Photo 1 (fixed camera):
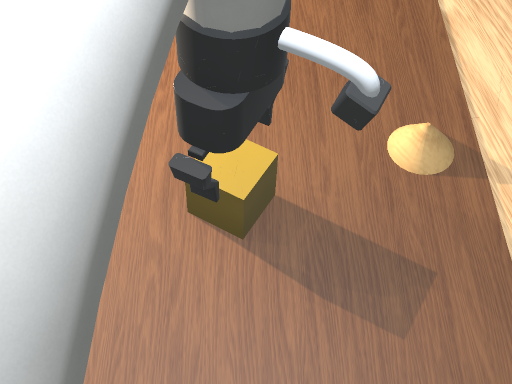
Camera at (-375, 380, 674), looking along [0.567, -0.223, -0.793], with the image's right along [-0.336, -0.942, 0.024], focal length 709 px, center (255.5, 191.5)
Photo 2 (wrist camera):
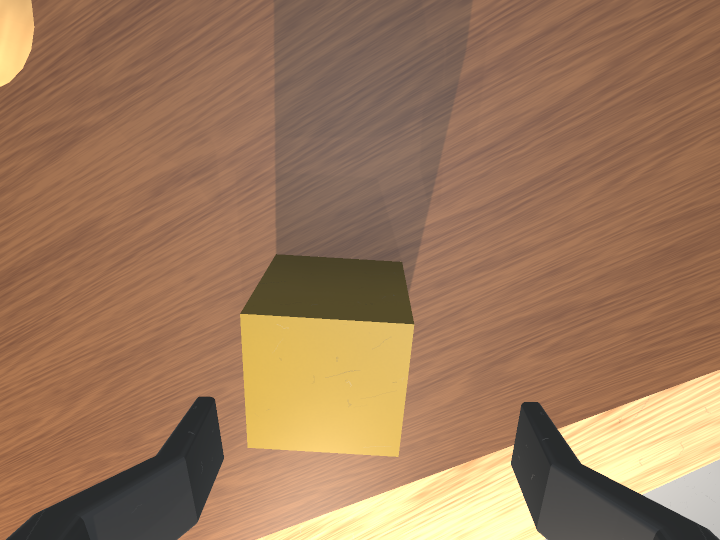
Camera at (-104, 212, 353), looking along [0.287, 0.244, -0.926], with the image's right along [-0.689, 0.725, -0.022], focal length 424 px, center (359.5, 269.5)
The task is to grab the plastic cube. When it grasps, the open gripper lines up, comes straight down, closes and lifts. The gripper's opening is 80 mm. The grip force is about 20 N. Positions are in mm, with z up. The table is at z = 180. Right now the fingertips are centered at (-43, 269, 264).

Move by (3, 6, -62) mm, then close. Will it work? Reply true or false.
false
